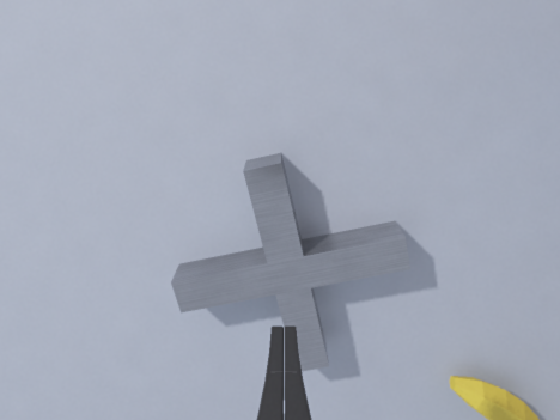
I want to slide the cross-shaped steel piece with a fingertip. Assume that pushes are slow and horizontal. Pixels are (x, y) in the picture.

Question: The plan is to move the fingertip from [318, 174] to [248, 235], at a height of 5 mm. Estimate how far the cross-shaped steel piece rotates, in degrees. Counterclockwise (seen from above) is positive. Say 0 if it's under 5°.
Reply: 28
